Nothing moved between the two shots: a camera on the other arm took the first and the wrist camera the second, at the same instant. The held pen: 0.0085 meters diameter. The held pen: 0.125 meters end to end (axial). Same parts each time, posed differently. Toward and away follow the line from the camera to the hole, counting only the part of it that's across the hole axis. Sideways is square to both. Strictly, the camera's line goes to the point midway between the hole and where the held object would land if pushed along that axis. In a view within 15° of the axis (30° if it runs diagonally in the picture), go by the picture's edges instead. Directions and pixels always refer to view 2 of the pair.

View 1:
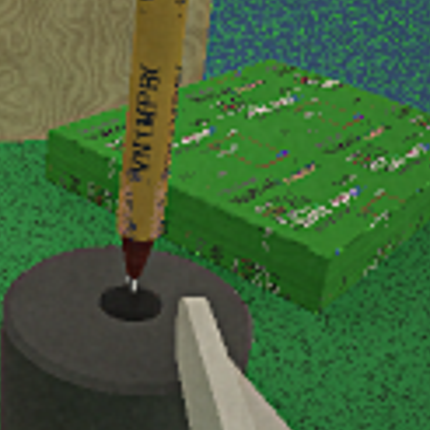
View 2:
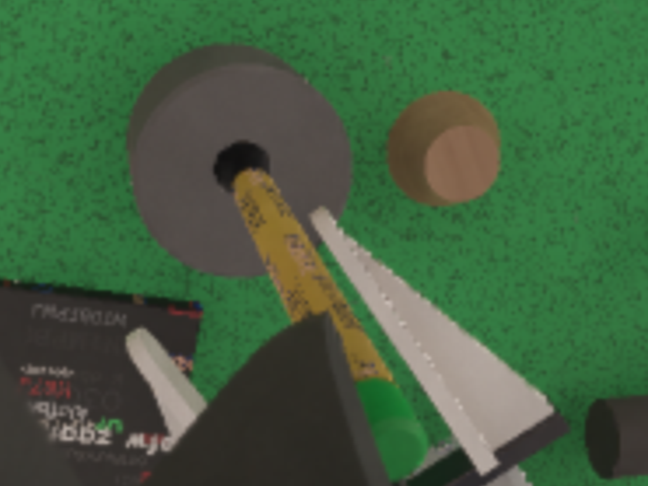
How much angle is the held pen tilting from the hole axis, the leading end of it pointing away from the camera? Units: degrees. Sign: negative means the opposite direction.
0
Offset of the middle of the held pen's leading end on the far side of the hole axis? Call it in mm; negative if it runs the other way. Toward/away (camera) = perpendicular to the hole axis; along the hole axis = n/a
0.0
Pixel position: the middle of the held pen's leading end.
x=244, y=172

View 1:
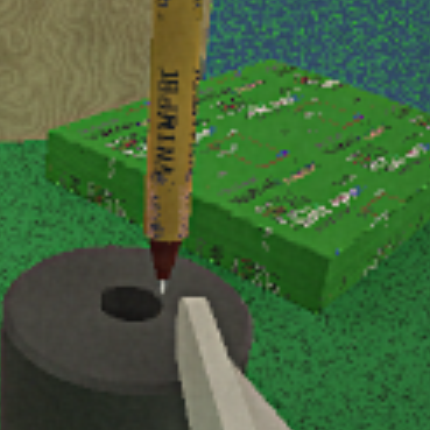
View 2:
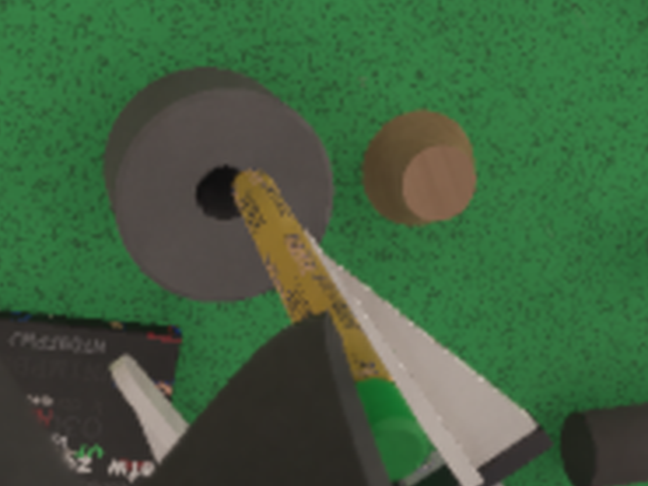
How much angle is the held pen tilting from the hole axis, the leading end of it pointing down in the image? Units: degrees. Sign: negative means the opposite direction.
-1
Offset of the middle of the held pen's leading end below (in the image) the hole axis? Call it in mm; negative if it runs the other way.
-4.9
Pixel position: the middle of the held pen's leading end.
x=244, y=172

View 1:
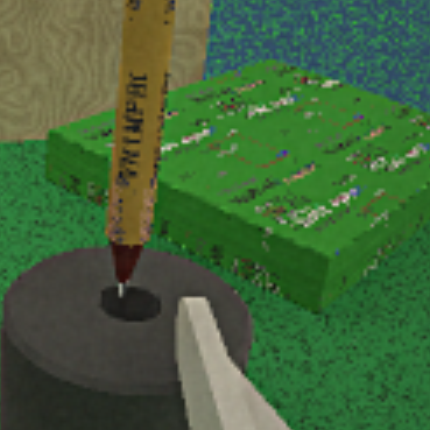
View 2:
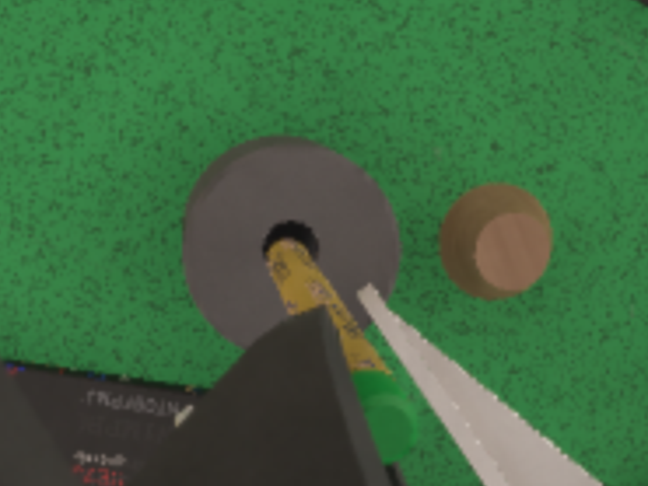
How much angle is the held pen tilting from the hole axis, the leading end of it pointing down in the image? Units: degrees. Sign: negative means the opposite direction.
0
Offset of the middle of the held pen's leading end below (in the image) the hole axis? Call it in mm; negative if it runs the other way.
-0.1
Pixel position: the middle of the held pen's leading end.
x=281, y=248

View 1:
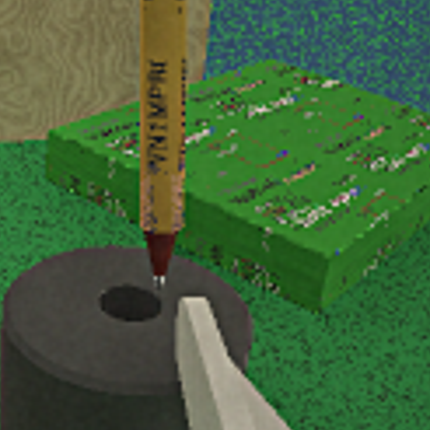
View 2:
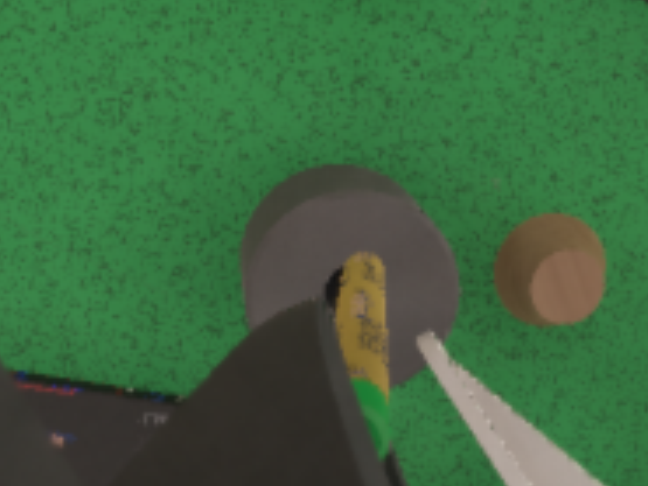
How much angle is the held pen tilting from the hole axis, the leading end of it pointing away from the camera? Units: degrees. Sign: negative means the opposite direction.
+9
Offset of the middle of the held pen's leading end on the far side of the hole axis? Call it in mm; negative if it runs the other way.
-5.3
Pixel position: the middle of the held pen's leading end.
x=364, y=261
